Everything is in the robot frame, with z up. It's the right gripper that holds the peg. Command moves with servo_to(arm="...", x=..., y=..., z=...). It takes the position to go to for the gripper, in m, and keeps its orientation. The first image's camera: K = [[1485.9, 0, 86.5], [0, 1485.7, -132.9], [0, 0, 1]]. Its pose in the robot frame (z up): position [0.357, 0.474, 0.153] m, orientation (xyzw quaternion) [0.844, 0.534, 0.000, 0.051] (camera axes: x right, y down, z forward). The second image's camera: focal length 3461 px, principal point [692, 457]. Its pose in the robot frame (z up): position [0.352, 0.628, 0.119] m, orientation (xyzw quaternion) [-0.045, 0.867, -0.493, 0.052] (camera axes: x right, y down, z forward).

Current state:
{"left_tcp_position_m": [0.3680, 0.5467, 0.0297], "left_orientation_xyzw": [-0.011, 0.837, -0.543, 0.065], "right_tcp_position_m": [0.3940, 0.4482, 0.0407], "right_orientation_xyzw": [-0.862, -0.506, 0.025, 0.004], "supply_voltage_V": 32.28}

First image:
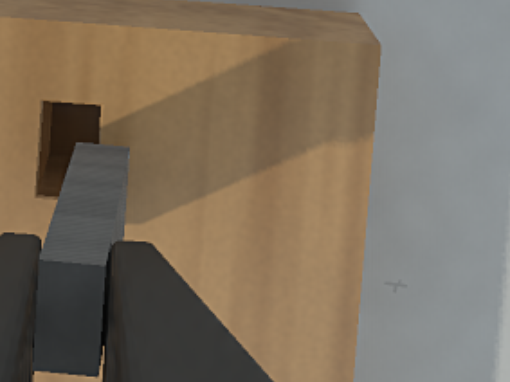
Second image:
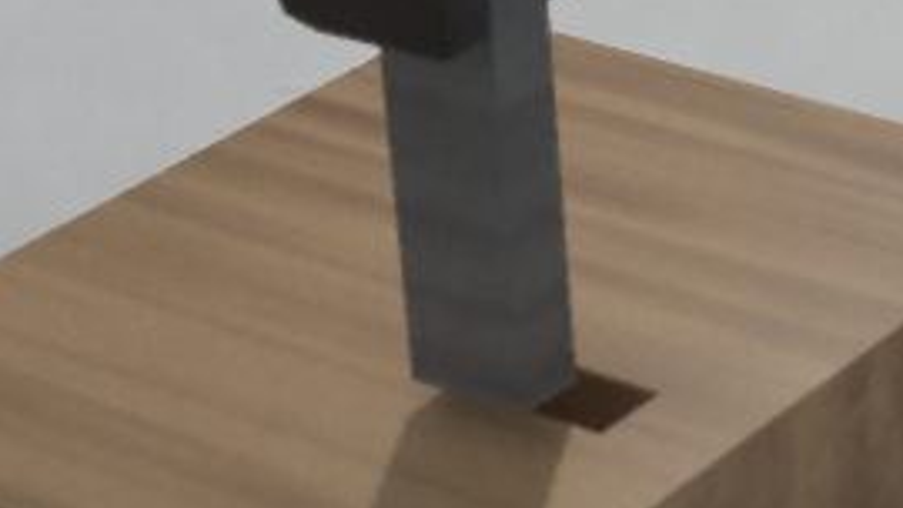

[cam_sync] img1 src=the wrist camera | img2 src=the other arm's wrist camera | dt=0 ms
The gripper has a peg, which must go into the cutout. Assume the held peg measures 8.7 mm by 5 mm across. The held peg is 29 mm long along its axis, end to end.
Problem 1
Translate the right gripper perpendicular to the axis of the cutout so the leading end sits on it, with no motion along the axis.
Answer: servo_to(arm="right", x=0.3898, y=0.4468, z=0.0407)
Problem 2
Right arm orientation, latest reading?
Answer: [-0.862, -0.506, 0.025, 0.004]
